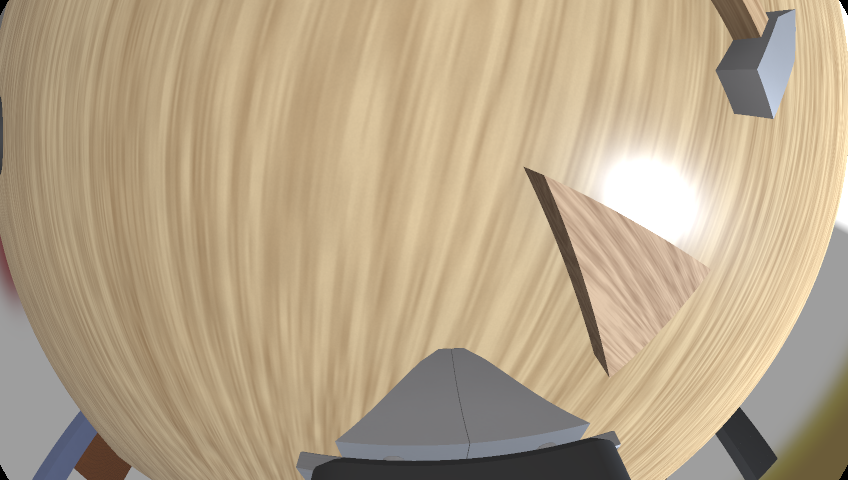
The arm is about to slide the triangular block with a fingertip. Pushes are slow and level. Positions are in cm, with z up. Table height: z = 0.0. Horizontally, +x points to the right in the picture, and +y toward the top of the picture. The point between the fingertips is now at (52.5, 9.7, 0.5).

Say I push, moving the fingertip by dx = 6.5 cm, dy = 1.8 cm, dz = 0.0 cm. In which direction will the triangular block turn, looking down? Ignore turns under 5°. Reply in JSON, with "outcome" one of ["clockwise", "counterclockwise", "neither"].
{"outcome": "counterclockwise"}

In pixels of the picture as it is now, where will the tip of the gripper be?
(612, 304)

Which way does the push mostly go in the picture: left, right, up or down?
right

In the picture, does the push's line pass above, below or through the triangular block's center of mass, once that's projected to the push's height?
Below it

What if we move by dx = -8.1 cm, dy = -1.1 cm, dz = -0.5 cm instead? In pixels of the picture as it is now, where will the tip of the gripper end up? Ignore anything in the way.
(266, 354)

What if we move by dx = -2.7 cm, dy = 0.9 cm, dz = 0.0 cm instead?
(378, 333)
